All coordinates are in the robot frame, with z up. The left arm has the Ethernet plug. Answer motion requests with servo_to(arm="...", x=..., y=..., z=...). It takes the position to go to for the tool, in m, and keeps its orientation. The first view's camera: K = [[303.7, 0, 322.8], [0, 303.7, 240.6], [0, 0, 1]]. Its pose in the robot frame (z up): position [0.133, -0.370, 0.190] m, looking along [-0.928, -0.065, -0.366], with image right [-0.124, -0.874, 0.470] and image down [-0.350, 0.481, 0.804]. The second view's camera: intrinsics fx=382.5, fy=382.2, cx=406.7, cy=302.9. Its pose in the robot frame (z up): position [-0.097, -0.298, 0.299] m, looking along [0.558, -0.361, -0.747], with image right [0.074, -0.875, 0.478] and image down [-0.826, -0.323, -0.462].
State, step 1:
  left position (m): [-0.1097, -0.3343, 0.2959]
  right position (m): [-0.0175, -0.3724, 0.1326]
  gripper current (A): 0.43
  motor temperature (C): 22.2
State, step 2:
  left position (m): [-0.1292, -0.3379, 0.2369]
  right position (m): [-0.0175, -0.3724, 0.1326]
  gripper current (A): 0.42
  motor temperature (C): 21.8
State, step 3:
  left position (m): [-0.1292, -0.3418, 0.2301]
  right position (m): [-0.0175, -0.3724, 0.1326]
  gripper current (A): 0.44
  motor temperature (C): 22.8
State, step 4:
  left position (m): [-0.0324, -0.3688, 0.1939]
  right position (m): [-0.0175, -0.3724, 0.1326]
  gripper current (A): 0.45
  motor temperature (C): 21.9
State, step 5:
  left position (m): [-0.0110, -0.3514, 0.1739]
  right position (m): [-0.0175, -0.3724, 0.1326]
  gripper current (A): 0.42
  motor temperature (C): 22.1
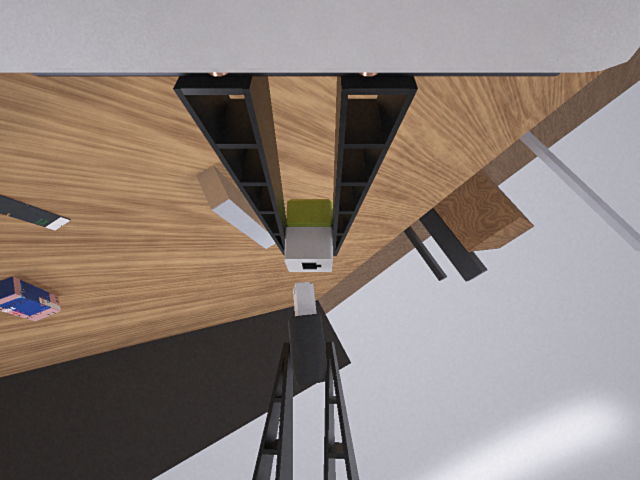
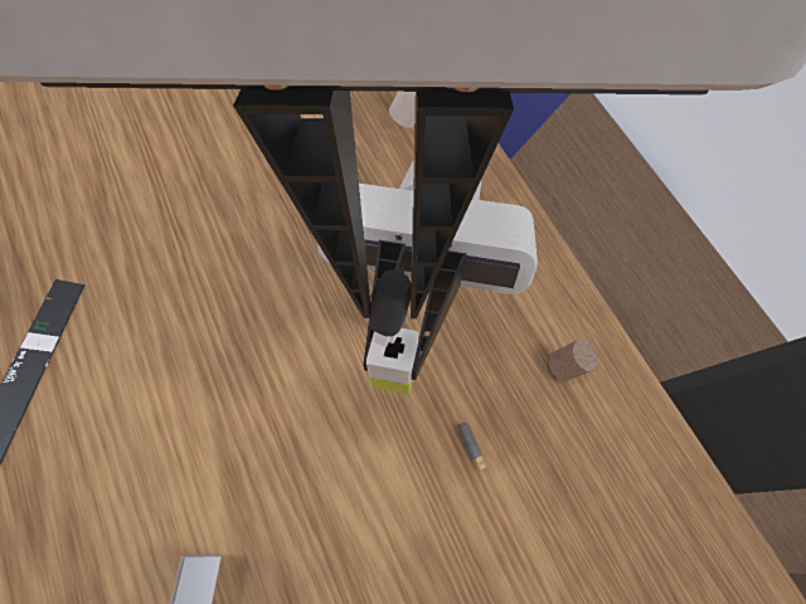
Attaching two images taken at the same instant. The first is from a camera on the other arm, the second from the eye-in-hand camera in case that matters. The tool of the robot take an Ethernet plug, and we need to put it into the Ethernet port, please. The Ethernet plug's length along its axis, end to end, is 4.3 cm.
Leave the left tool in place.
servo_to(arm="left", x=-0.0110, y=-0.3514, z=0.1739)
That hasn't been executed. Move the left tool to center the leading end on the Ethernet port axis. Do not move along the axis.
servo_to(arm="left", x=-0.0121, y=-0.3548, z=0.1757)
